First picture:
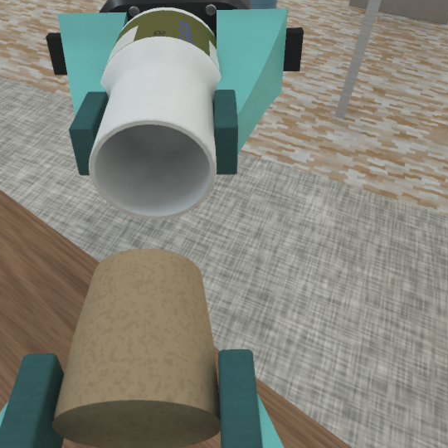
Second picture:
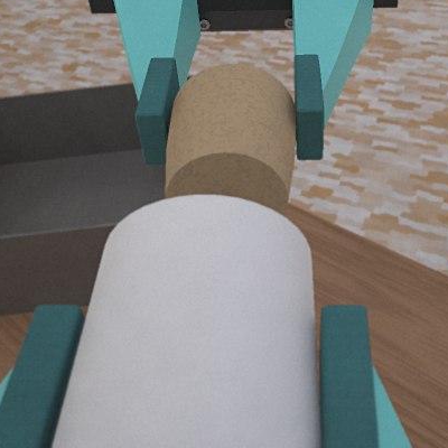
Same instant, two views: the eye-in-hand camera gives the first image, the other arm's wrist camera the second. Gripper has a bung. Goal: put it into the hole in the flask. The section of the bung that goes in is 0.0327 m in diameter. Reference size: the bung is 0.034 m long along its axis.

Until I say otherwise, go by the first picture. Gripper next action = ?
Swing the bung's tail end 2 degrees left and 9 degrees closer to the camera, pivoting on its leading end. Shift the bung 2.2 mm left and 14.8 mm closer to the camera. Then guide it straight in.
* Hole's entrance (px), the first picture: [152, 173]
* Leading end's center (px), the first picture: [148, 279]
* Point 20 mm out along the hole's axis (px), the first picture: [146, 222]
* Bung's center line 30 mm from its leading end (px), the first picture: [139, 405]
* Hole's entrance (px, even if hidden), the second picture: [209, 260]
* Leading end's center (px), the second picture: [227, 201]
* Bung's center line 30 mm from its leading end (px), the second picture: [233, 126]
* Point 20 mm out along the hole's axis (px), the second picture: [217, 176]
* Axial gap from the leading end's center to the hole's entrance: 25.7 mm
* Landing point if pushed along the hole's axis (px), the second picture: [218, 306]
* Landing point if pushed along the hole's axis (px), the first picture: [155, 211]

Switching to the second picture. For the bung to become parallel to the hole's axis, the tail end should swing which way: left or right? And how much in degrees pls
0 degrees

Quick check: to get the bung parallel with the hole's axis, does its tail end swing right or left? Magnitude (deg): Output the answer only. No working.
0 degrees
